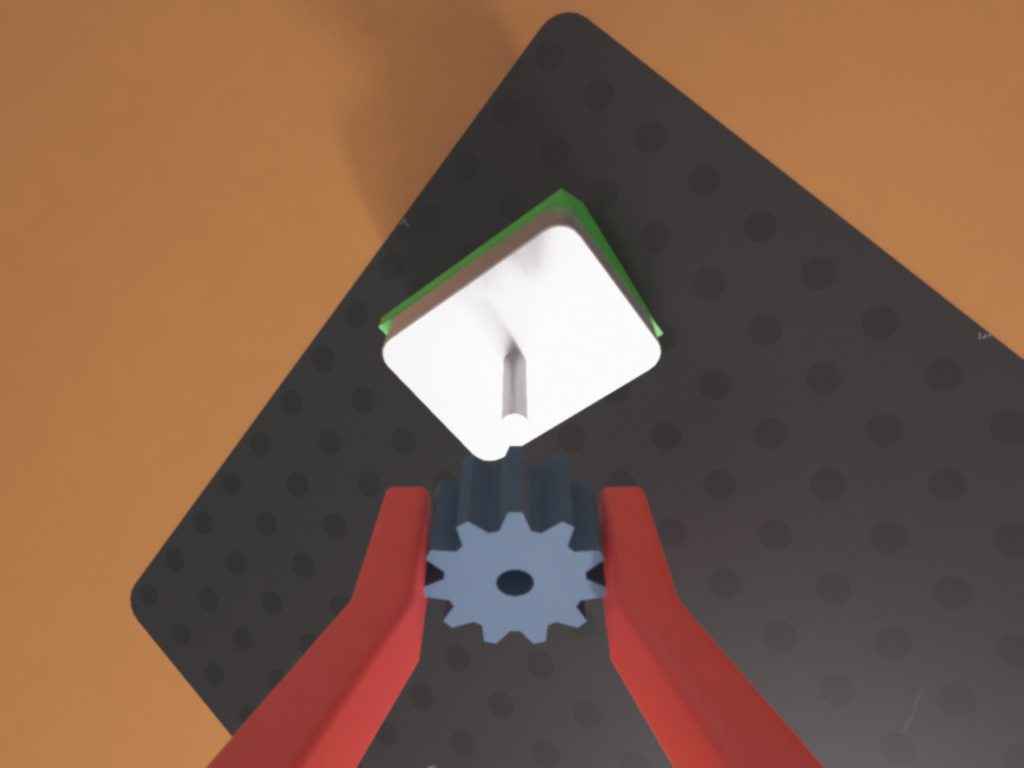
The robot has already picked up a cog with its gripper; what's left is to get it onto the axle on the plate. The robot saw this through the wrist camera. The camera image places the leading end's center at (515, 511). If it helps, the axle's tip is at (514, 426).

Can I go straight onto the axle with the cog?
Yes. It's lined up and straight, so push it straight on.
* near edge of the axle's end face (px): (514, 414)
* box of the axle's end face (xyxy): [500, 414, 528, 437]
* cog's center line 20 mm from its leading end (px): (515, 581)
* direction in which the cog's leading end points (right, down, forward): [0.00, -0.53, 0.85]
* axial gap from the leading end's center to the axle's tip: 32 mm
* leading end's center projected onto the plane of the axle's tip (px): (515, 425)
